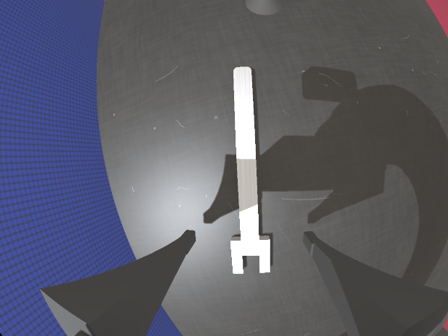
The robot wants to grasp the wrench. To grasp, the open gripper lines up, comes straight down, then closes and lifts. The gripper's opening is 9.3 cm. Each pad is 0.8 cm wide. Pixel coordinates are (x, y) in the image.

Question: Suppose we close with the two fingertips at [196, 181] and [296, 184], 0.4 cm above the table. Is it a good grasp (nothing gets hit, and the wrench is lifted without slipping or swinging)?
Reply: Yes
